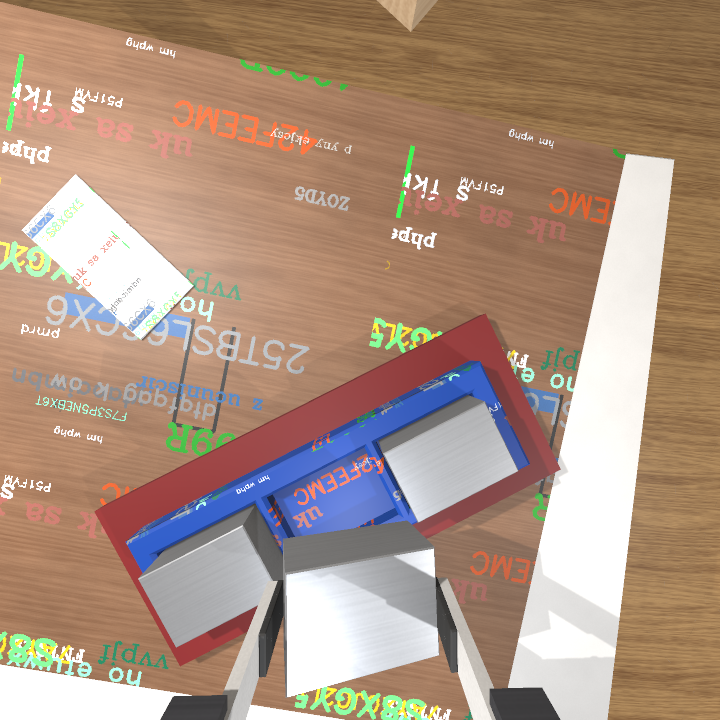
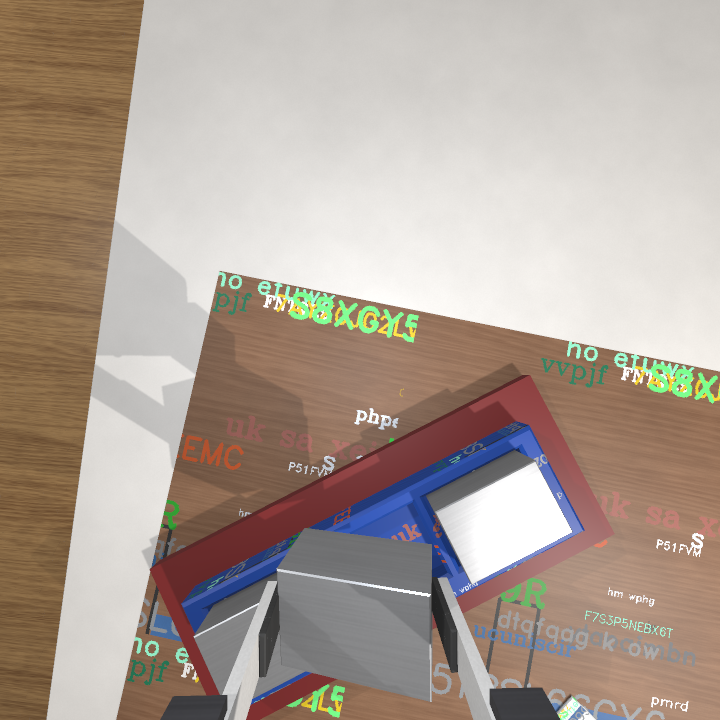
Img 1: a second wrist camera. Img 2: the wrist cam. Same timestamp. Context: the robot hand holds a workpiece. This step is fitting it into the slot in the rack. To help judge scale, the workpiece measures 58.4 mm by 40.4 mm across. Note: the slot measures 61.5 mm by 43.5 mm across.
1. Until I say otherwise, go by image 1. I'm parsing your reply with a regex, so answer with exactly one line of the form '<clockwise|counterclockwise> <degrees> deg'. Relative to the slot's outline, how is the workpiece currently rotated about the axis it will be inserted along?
clockwise 26 deg

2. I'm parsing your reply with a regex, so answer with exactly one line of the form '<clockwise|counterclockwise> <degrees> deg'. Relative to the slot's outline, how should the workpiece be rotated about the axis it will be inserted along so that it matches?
counterclockwise 26 deg

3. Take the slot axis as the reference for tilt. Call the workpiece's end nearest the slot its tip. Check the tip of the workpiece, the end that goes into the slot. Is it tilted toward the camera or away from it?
Away from it

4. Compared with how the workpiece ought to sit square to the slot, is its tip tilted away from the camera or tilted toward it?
Away from the camera

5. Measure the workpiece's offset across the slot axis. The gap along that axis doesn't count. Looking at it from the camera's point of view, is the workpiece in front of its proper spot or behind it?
behind

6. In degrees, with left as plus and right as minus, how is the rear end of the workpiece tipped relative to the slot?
-13°

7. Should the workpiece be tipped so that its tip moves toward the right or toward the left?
Its tip should move toward the right.

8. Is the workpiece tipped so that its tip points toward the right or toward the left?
Its tip points toward the left.

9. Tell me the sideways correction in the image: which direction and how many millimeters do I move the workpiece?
Left, 9.8 mm
